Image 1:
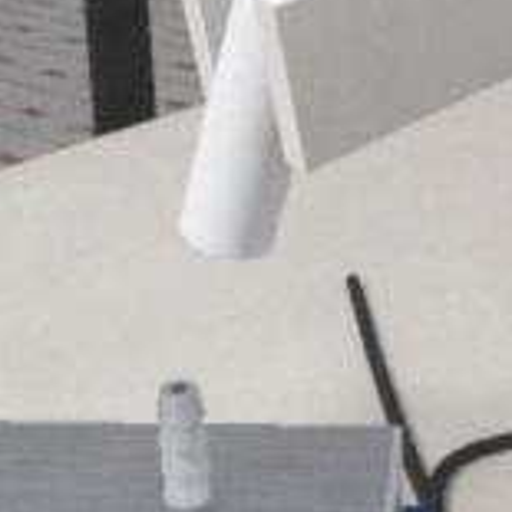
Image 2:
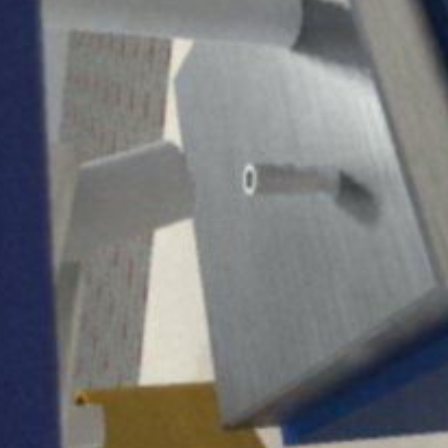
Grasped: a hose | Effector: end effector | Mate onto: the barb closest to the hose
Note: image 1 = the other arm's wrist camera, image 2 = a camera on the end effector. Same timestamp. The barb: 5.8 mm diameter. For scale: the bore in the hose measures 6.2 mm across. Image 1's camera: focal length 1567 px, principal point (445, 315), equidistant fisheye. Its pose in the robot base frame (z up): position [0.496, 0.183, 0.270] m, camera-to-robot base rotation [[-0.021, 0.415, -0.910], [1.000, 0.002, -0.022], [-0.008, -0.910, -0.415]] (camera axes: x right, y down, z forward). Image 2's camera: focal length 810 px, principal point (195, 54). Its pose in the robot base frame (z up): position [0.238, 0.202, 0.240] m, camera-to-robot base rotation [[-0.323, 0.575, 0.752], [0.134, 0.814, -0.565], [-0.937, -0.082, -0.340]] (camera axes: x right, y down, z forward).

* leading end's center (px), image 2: (179, 178)
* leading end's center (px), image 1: (226, 235)
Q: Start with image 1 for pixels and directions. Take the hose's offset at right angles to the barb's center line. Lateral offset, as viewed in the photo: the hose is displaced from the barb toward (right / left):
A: Right
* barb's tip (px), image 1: (178, 388)
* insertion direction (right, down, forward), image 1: [0.01, 0.91, 0.41]
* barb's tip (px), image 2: (249, 179)
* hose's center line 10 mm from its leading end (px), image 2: (109, 200)
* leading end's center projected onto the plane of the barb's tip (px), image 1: (234, 352)
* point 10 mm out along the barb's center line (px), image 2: (187, 177)
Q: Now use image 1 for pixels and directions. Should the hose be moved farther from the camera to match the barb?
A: No
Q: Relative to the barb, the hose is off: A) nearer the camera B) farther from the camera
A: B
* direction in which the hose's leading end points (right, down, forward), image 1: [-0.28, 0.81, 0.52]
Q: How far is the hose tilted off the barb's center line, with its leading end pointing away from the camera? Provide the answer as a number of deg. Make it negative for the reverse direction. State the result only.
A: 11.0
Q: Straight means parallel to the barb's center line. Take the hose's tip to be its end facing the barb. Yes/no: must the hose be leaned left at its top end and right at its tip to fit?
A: yes
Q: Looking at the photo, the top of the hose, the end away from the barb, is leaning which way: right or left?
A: right
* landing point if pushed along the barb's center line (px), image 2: (280, 181)
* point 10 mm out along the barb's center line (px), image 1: (171, 309)
